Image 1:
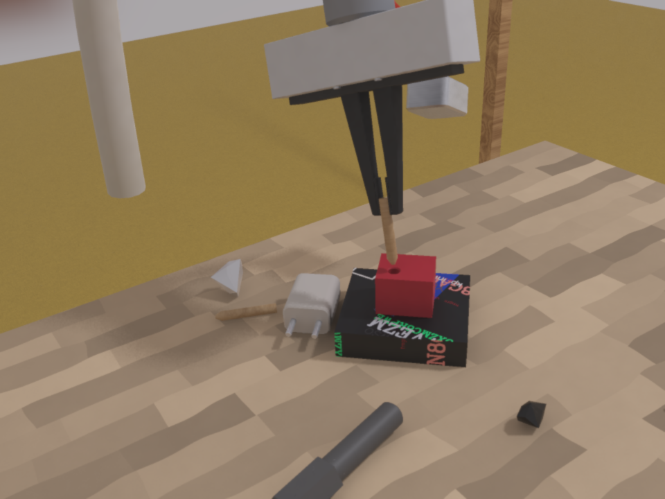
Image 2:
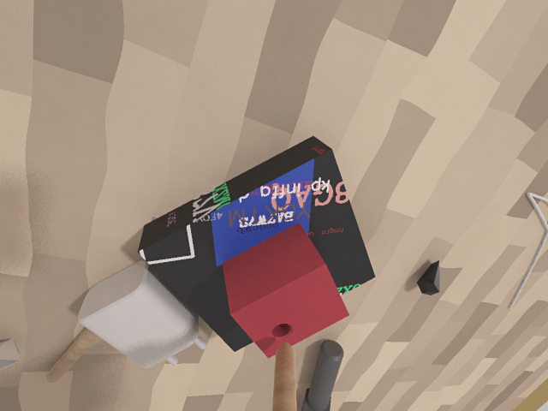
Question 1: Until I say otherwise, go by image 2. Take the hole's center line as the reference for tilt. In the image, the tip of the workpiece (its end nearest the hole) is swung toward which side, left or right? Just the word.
right
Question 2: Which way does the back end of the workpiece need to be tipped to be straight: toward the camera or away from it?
The back end needs to be tipped away from the camera.
